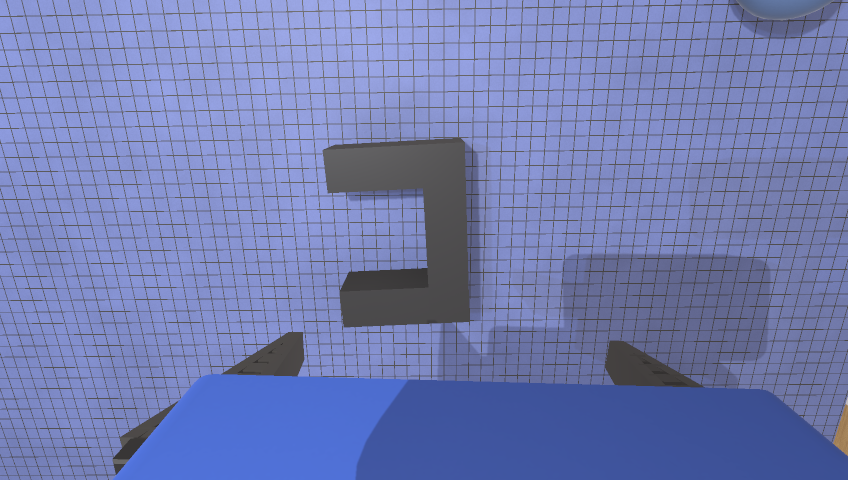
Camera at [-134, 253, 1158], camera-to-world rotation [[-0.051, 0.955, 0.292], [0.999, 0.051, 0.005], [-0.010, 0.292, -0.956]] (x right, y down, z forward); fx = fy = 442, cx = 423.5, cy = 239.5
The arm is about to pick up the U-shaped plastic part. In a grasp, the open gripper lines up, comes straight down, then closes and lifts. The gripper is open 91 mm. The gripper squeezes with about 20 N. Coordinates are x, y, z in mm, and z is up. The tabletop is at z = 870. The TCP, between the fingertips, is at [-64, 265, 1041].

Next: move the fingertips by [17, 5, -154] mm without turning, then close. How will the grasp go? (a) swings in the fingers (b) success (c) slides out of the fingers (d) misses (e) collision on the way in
b
